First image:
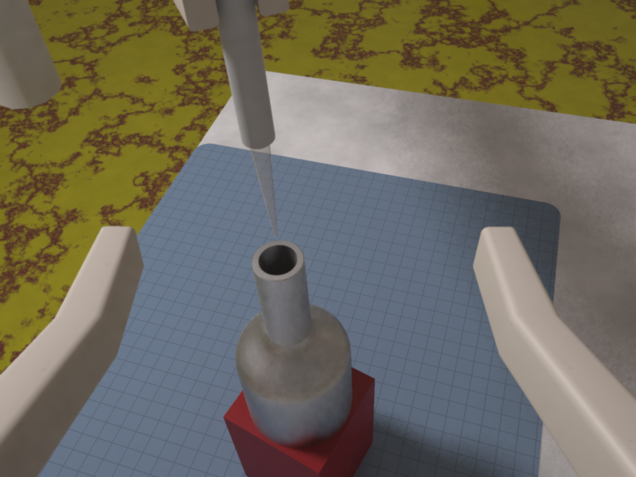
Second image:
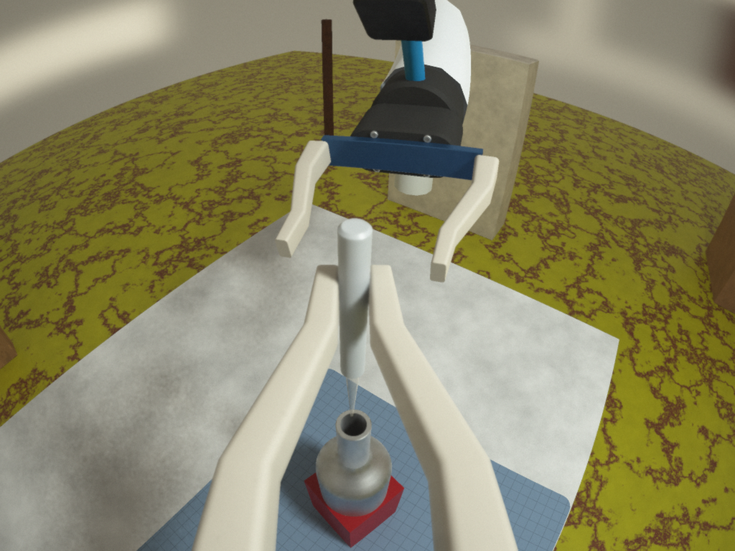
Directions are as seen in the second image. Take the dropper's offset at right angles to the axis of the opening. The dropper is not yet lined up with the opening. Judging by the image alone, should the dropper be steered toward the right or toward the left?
Toward the right
